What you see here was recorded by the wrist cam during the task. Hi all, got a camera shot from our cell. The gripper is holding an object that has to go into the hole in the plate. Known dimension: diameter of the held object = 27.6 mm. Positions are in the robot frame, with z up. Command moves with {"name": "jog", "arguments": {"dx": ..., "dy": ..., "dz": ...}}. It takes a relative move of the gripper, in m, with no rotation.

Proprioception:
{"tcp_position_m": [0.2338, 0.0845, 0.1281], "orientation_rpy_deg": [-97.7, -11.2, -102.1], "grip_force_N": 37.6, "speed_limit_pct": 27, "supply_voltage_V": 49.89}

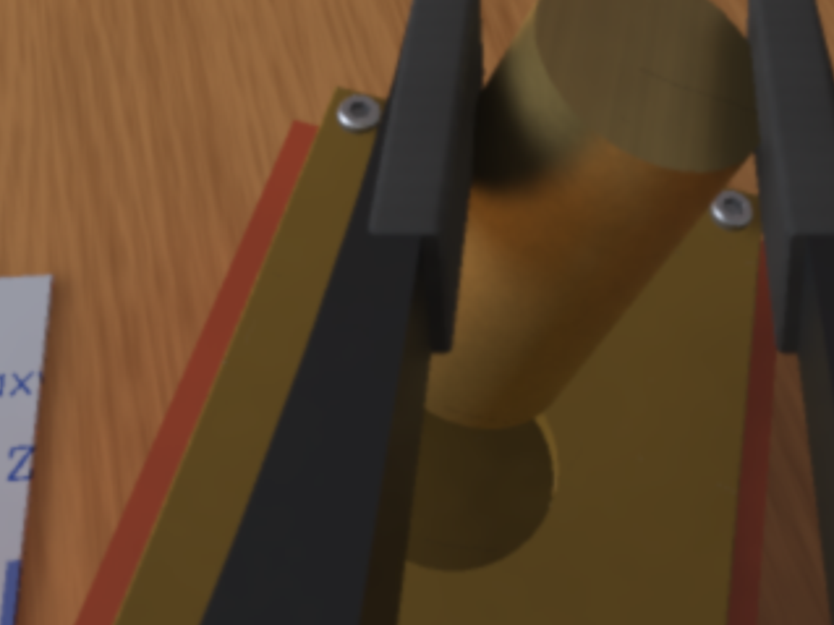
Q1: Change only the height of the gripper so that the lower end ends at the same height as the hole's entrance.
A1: {"name": "jog", "arguments": {"dx": 0.0000, "dy": 0.0000, "dz": -0.0305}}
